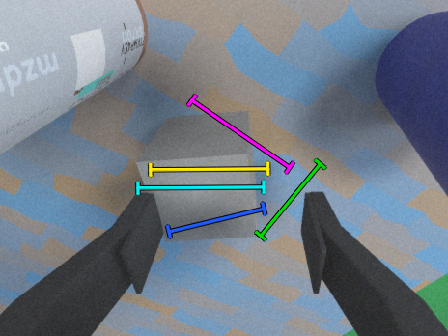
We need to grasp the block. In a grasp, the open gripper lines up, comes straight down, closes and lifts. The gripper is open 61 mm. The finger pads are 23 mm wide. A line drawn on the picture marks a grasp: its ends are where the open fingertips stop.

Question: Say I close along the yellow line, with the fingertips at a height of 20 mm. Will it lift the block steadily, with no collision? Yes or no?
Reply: Yes
